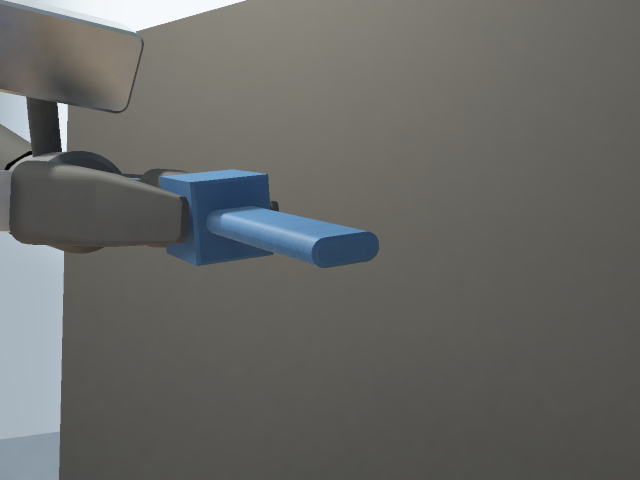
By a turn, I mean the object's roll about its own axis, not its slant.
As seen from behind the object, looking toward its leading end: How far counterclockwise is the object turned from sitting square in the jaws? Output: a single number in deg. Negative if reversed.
-9
